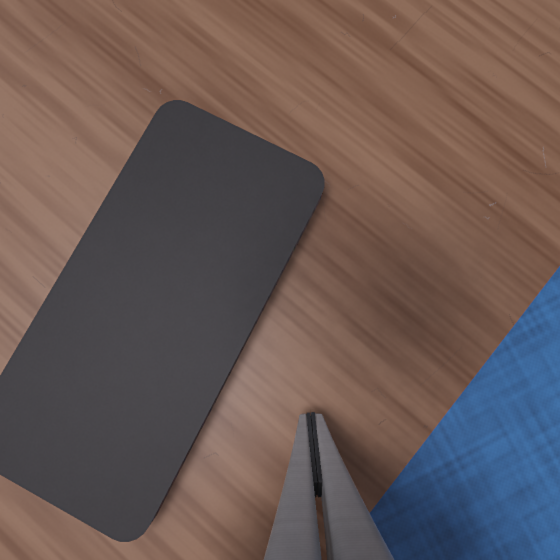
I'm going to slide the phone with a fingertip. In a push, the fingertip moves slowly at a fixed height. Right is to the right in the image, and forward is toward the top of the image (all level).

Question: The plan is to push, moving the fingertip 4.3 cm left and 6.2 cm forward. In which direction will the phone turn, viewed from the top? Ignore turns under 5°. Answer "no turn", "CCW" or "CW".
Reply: CCW
